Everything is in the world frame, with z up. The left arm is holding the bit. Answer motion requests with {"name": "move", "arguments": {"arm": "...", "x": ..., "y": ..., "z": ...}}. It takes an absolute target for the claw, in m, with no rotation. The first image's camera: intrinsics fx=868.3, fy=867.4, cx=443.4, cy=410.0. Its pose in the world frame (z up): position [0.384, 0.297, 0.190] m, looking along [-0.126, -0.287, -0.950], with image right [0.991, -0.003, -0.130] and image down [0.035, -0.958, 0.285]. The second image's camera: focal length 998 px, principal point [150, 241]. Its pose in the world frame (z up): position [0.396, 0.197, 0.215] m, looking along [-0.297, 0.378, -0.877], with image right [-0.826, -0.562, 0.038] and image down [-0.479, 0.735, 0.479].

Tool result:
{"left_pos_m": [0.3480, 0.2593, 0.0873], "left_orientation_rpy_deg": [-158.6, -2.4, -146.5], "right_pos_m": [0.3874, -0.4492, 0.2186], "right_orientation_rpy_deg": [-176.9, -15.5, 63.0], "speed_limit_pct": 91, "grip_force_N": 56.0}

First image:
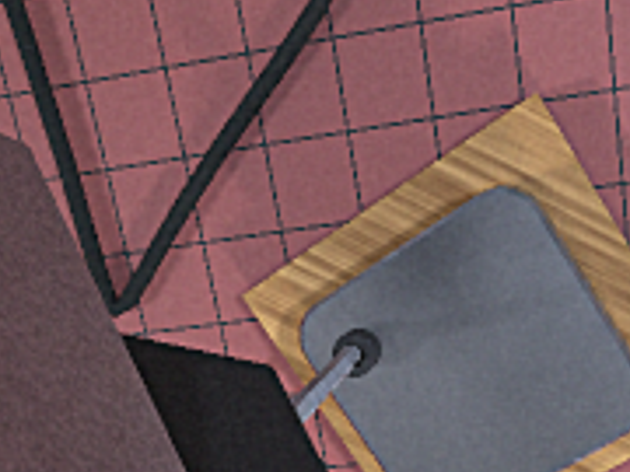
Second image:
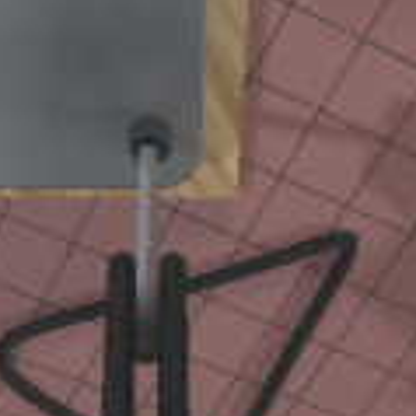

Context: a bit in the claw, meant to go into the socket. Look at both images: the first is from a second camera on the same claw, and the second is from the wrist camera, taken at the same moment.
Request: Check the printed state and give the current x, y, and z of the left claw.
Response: [0.3480, 0.2593, 0.0873]
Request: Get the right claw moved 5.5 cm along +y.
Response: {"name": "move", "arguments": {"arm": "right", "x": 0.3874, "y": -0.3942, "z": 0.2186}}
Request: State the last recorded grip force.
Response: 56.0 N
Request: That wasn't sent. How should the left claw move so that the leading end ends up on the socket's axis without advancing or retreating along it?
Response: {"name": "move", "arguments": {"arm": "left", "x": 0.3481, "y": 0.2587, "z": 0.0873}}
